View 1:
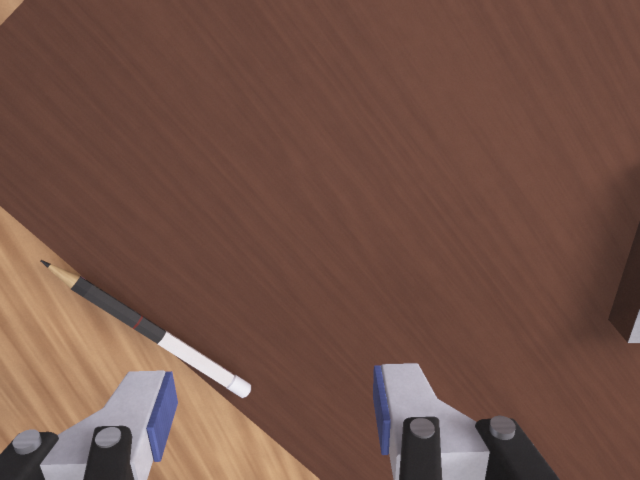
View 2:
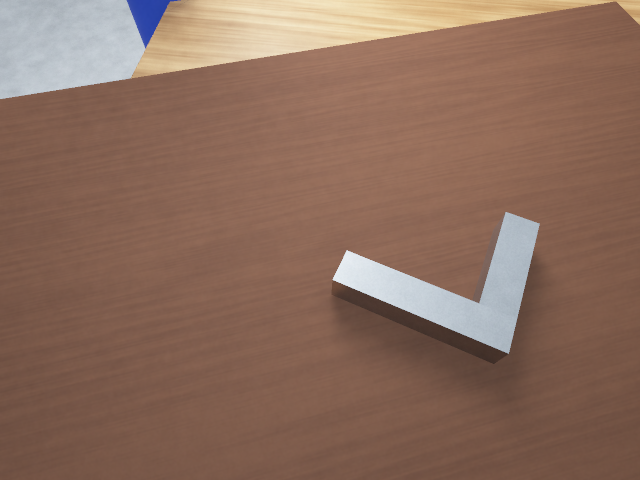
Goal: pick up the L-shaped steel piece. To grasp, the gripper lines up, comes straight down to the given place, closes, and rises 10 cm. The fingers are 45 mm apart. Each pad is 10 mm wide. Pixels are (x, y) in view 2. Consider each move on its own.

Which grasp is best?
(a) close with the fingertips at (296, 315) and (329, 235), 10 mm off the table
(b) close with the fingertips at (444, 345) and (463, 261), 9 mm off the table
(b)
